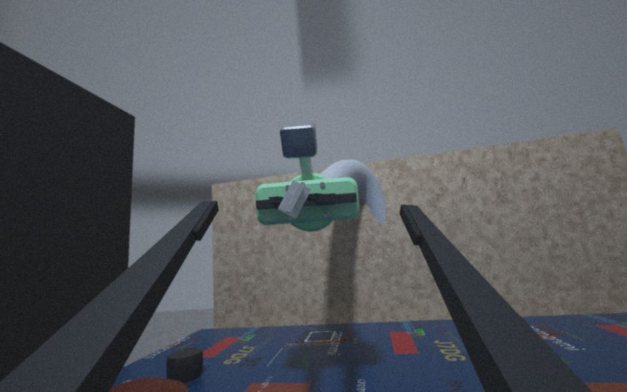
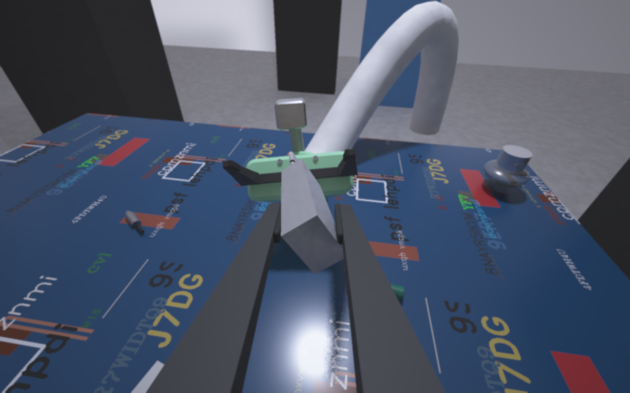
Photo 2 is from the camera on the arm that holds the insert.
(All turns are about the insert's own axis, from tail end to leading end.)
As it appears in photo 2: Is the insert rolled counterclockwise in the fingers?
Yes
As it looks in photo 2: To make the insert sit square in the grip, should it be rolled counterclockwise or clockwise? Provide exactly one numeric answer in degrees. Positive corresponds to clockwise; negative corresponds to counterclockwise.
32
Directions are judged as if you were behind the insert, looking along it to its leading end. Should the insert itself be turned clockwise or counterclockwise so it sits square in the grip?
Clockwise
